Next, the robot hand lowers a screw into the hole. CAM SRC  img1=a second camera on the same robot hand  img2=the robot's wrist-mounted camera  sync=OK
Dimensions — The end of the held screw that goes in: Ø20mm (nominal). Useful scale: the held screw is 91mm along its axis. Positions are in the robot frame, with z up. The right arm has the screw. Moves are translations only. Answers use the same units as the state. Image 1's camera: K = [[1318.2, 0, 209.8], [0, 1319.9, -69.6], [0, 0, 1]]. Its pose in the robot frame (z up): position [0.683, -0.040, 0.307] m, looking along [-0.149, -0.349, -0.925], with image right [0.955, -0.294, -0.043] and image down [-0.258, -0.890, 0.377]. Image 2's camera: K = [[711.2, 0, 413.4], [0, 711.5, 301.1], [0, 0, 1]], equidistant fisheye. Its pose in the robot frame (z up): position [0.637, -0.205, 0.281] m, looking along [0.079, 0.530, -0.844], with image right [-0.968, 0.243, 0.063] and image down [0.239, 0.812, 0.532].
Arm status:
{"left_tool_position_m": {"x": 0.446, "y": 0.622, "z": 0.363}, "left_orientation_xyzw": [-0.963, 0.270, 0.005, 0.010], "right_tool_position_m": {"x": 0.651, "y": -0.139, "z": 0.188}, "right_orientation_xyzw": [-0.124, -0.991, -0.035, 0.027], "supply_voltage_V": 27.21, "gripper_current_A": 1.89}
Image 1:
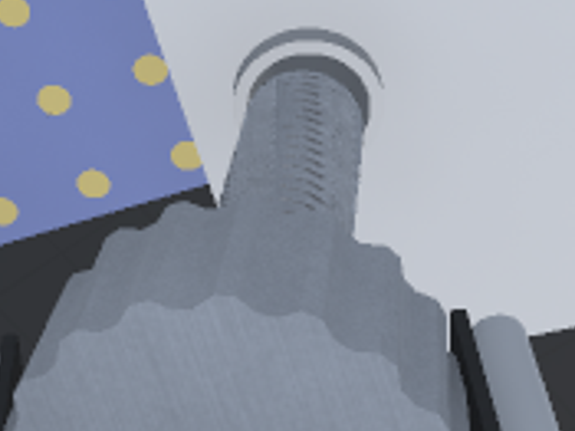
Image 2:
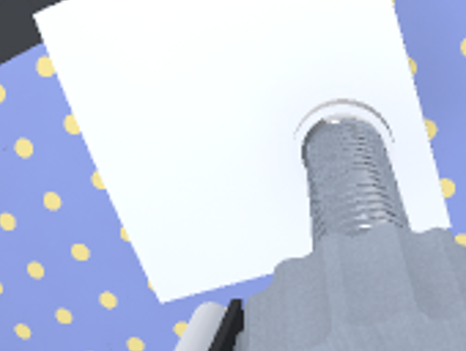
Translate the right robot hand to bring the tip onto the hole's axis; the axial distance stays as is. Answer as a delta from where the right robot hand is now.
{"x": 0.001, "y": 0.001, "z": 0.000}
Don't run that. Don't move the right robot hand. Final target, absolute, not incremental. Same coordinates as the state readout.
{"x": 0.651, "y": -0.139, "z": 0.188}
